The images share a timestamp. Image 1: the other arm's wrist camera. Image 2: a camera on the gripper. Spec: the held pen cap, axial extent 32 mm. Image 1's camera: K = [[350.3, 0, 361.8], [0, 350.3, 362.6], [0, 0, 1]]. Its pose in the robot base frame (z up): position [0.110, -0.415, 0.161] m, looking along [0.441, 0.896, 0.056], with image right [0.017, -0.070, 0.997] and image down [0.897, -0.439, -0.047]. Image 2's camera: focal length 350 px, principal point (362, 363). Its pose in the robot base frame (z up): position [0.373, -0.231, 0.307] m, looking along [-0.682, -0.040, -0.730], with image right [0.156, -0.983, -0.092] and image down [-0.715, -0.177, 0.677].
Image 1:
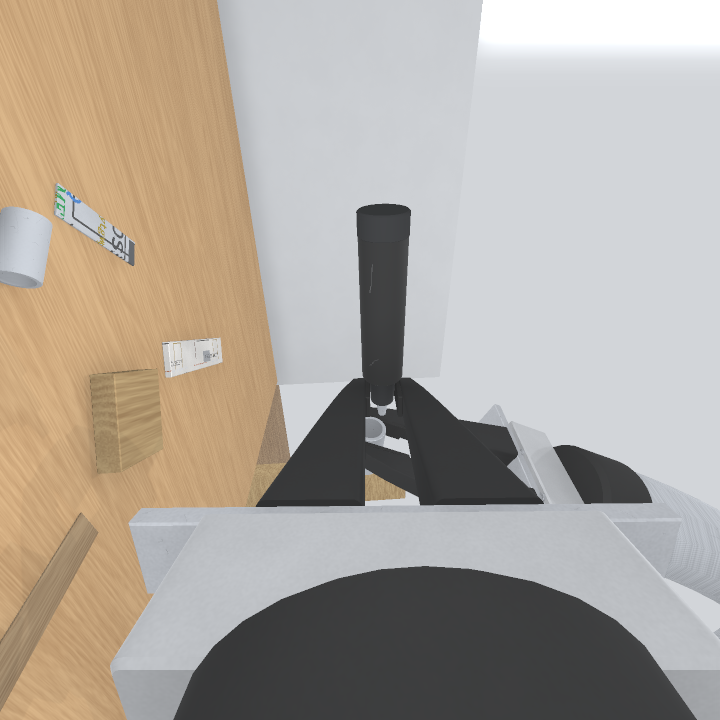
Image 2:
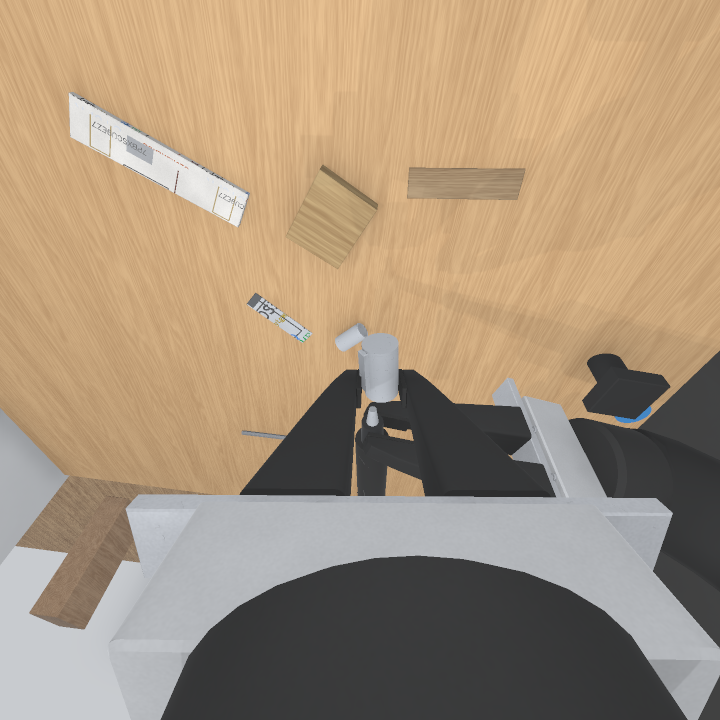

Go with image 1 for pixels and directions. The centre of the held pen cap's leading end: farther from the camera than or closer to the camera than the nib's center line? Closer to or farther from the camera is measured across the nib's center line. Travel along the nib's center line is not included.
closer

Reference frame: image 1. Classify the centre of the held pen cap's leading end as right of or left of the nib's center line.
left

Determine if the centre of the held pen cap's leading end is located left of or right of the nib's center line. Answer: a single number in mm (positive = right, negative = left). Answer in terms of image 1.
-6.8

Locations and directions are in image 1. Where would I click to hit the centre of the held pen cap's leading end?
(370, 428)

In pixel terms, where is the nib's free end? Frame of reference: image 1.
(381, 412)

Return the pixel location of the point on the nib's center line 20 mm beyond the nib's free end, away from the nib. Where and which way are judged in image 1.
(381, 437)

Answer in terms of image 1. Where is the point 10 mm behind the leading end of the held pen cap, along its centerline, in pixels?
(368, 439)

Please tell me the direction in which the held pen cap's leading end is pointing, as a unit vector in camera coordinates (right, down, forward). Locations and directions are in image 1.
[0.07, -0.78, -0.62]

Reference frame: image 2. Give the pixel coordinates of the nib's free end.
(372, 409)

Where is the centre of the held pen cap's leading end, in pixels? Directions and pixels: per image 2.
(381, 391)

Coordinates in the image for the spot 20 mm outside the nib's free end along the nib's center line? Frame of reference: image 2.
(373, 384)

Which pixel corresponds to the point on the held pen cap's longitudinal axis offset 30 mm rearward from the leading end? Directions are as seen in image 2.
(380, 347)

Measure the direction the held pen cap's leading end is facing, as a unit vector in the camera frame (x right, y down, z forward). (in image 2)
[0.06, 0.79, 0.62]

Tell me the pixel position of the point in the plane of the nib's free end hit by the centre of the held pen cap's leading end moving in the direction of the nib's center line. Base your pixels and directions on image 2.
(381, 399)

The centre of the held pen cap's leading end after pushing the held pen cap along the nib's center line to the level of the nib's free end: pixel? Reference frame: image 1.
(370, 419)

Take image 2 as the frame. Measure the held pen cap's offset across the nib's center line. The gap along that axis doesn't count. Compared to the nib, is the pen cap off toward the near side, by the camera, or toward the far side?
Toward the far side, 7.1 mm.

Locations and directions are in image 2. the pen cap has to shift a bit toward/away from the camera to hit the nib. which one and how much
toward, 7.1 mm

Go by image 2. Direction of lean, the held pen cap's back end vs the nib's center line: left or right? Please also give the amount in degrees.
left, 3°

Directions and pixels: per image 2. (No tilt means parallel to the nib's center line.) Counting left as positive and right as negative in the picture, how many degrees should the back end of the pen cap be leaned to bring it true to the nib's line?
-3°
